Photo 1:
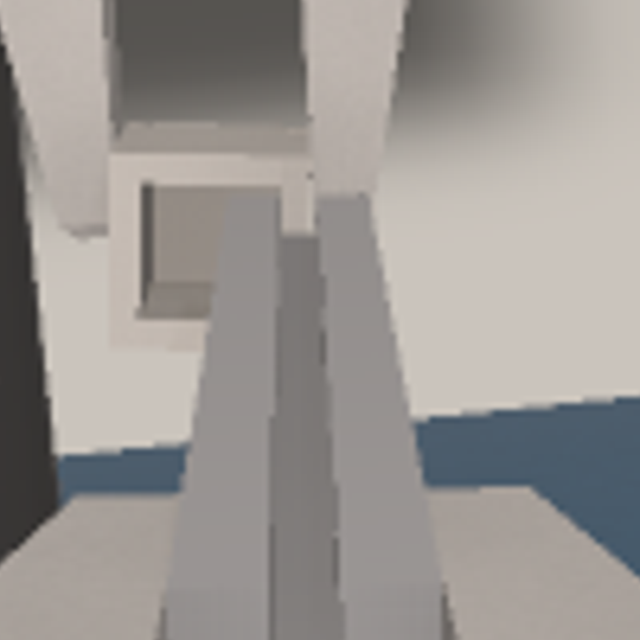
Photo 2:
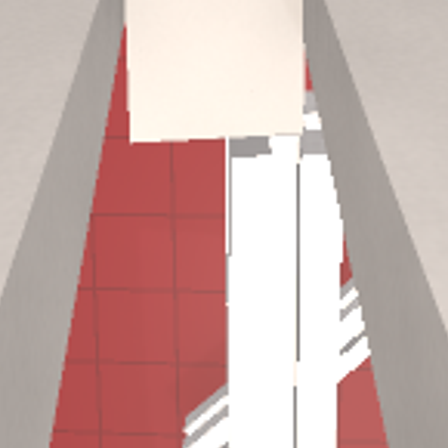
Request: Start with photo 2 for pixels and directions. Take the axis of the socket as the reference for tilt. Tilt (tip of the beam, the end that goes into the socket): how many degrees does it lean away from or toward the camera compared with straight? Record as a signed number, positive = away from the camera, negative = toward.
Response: -2°
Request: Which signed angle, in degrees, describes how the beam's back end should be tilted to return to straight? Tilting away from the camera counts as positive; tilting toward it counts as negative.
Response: -2°
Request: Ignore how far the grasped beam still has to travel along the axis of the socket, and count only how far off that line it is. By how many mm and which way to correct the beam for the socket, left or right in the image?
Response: 9.9 mm left
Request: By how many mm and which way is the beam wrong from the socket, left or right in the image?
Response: 9.9 mm right
